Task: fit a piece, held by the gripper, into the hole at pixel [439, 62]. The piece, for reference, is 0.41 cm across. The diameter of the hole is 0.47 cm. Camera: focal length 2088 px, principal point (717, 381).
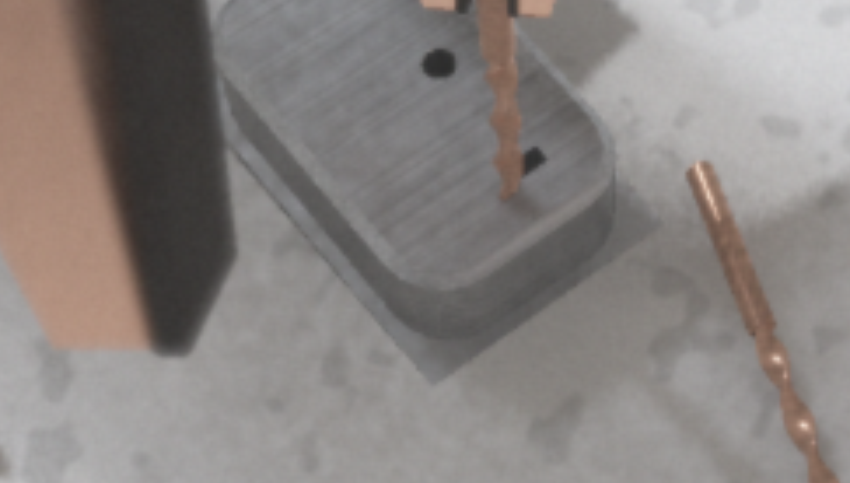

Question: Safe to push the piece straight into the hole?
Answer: Not yet. Move the piece 7 mm left and 20 mm to the far side. Then guide it straight in.
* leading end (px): (509, 189)
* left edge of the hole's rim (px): (422, 64)
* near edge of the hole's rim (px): (441, 77)
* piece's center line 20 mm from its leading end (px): (503, 111)

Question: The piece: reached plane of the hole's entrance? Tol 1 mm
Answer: yes
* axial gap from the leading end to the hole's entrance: 0 mm
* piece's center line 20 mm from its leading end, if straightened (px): (503, 111)
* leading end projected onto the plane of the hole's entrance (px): (509, 190)
